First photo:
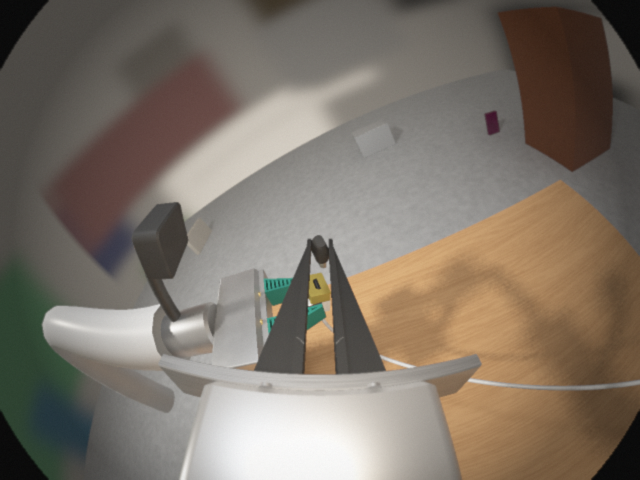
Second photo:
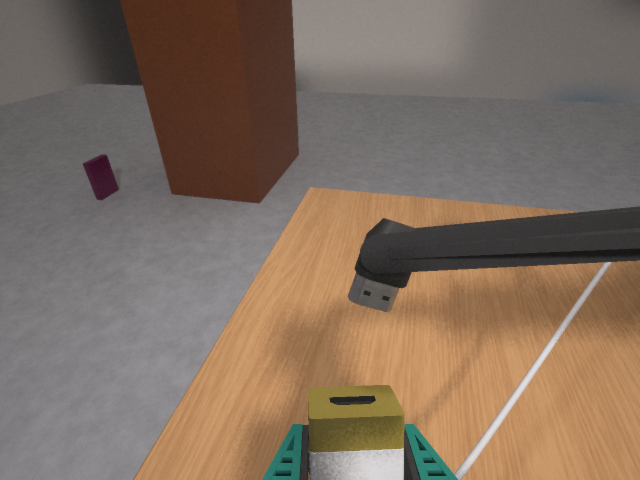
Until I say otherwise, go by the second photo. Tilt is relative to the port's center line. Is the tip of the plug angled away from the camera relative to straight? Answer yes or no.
yes

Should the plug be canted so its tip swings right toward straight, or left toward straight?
Right

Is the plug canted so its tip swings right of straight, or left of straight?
Left

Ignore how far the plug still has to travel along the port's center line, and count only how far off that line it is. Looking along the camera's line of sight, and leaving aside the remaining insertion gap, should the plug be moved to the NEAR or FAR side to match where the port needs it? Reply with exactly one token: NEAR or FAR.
NEAR

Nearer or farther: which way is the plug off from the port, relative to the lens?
Farther

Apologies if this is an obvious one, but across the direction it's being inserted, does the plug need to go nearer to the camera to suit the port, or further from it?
nearer

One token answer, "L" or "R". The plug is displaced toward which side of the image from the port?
R
